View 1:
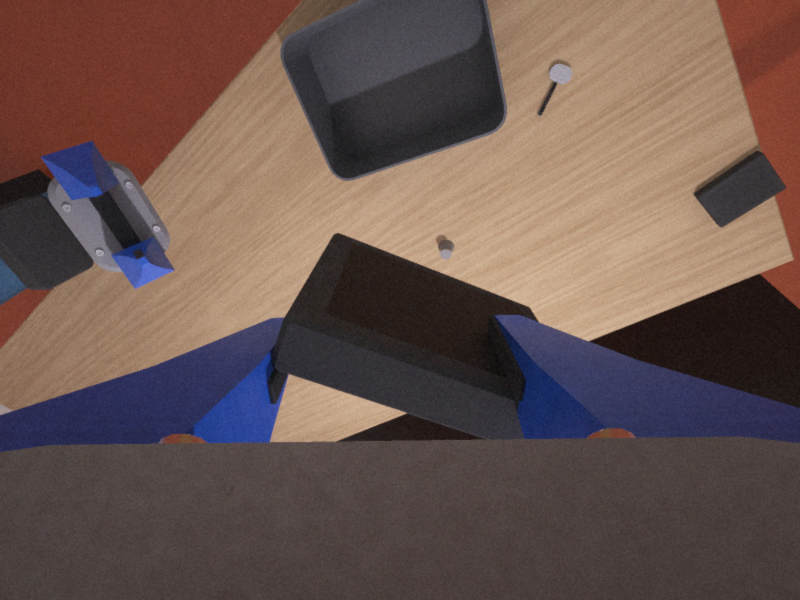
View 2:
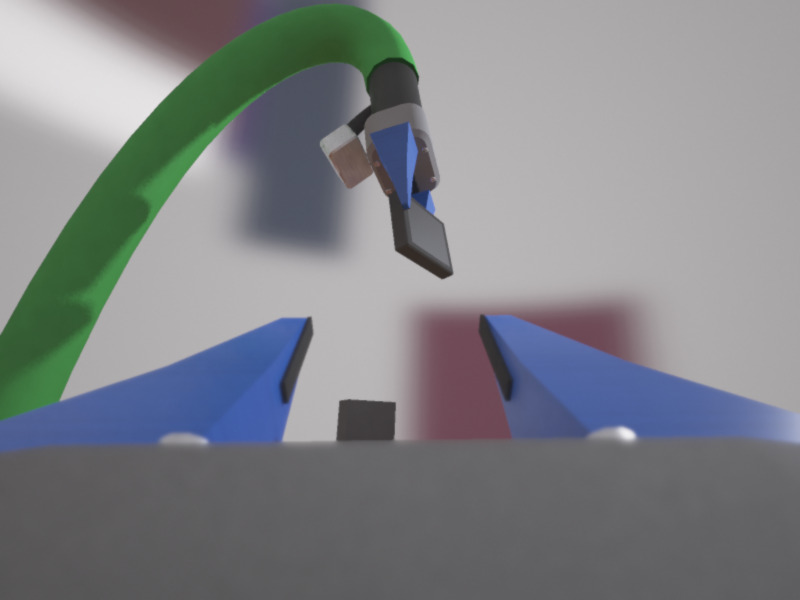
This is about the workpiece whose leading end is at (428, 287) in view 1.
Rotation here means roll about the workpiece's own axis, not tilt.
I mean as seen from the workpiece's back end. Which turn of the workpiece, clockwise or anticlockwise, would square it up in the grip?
anticlockwise

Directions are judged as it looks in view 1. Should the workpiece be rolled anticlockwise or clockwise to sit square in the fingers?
anticlockwise
